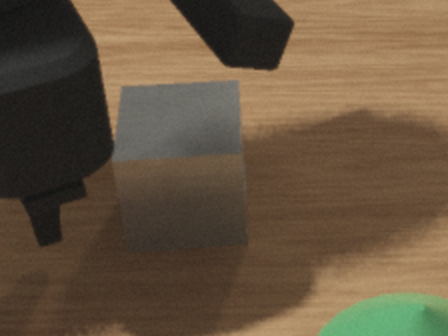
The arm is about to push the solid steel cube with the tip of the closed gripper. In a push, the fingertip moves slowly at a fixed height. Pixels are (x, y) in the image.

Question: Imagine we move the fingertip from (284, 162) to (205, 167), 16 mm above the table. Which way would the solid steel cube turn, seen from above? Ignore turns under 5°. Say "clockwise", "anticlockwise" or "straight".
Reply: anticlockwise
